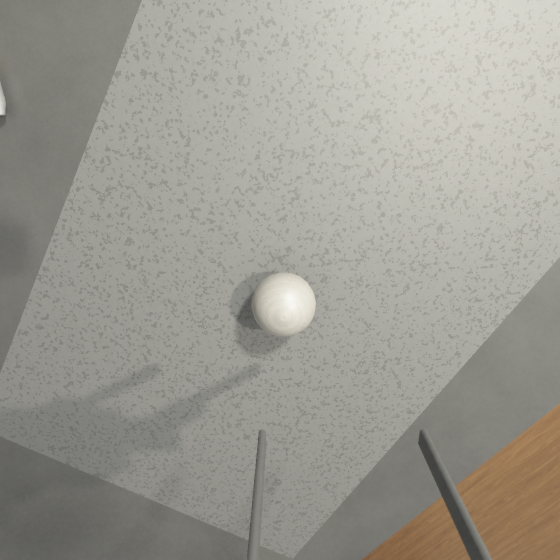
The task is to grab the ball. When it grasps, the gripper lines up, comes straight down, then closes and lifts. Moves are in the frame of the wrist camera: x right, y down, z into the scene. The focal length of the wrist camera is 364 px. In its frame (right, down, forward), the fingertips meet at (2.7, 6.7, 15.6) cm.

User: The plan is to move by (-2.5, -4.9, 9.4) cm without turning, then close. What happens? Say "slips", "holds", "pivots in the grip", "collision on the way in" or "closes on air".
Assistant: holds

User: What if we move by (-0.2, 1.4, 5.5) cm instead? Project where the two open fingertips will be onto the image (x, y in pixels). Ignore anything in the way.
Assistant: (266, 419) and (379, 419)

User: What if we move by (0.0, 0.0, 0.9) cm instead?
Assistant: (266, 429) and (411, 428)

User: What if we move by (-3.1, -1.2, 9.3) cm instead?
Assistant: (225, 361) and (320, 360)

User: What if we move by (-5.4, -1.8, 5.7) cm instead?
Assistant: (177, 364) and (288, 363)

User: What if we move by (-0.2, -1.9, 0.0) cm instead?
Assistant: (261, 392) and (413, 391)

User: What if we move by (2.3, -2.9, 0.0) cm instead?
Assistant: (320, 370) and (473, 369)

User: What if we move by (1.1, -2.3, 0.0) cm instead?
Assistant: (292, 384) and (445, 383)
